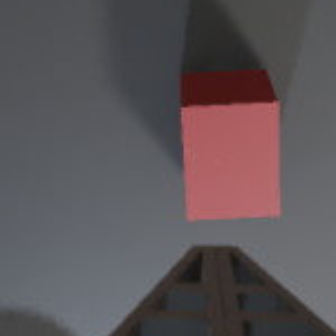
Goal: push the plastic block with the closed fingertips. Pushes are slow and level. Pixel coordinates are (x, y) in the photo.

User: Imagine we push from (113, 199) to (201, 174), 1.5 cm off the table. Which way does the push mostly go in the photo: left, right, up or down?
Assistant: right

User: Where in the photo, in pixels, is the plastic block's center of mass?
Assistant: (228, 142)

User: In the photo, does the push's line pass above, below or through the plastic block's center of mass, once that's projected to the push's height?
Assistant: Below it

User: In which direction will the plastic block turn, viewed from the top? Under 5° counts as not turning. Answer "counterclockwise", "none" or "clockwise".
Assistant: counterclockwise
